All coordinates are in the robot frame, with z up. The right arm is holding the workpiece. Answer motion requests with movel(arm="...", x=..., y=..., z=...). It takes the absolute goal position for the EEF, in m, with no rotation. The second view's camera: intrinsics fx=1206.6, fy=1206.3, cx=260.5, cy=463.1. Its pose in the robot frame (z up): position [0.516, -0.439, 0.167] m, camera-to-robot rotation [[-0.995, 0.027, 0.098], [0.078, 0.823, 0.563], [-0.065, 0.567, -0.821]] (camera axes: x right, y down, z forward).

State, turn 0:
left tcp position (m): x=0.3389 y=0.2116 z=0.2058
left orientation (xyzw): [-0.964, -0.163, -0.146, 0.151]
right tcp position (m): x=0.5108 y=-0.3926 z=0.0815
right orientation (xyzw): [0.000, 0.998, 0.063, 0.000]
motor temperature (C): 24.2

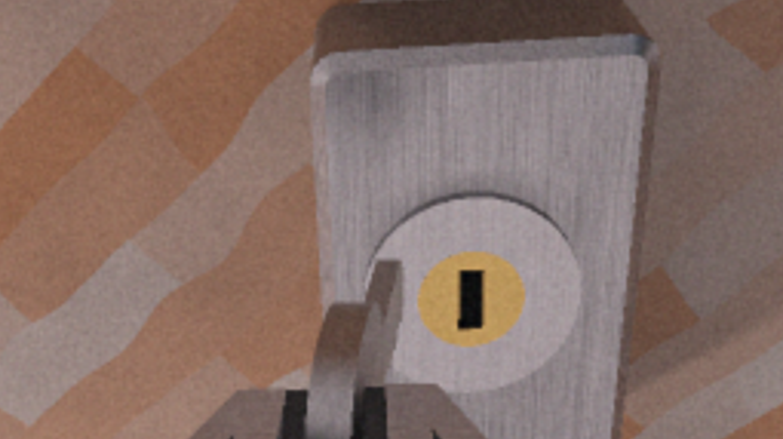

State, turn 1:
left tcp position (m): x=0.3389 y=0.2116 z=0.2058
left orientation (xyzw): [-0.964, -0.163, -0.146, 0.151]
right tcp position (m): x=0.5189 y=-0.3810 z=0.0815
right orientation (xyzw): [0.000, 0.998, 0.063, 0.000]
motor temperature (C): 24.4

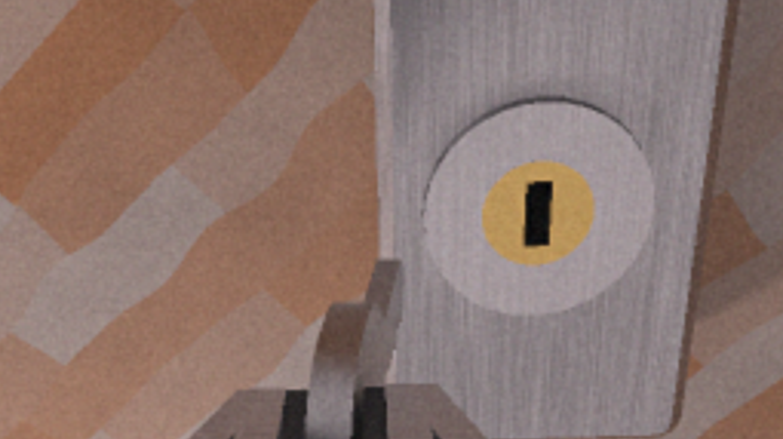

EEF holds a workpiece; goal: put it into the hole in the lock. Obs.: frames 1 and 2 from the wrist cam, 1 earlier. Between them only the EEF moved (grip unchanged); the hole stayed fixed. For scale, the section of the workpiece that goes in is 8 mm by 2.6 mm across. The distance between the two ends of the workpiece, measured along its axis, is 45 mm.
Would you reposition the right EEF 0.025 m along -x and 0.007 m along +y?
movel(arm="right", x=0.4939, y=-0.3740, z=0.0815)

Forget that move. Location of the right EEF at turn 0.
x=0.5108 y=-0.3926 z=0.0815

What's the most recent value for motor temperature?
24.4 C
